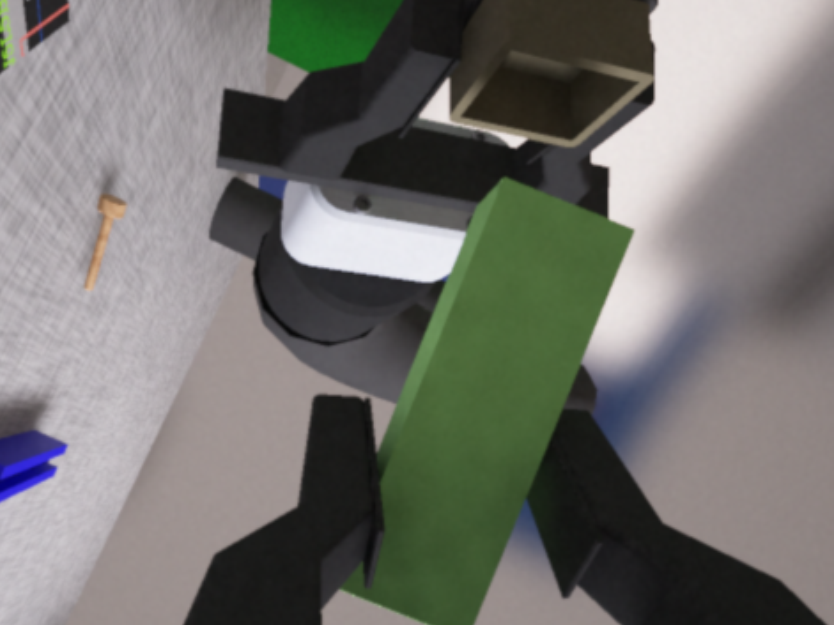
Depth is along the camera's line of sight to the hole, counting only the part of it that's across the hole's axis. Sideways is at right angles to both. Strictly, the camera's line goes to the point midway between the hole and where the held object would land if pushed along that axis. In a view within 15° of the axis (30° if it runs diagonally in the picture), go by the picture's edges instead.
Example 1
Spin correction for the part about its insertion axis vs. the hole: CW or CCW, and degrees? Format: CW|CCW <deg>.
CW 11
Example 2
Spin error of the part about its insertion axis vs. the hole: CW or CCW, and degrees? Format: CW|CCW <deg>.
CCW 11
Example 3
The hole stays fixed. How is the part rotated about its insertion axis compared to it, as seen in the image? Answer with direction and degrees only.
counterclockwise 11 degrees
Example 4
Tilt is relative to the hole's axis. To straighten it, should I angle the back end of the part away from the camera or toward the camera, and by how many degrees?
Toward the camera, 3 degrees
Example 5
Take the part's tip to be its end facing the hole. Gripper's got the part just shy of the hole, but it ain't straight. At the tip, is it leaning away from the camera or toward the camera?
Toward
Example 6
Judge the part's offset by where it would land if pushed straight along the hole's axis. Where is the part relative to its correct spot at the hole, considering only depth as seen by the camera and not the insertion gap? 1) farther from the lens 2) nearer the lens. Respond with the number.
2
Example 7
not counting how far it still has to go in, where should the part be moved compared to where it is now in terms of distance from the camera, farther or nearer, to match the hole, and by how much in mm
farther, 1.9 mm
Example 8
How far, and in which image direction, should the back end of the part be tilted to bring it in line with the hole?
22° to the right
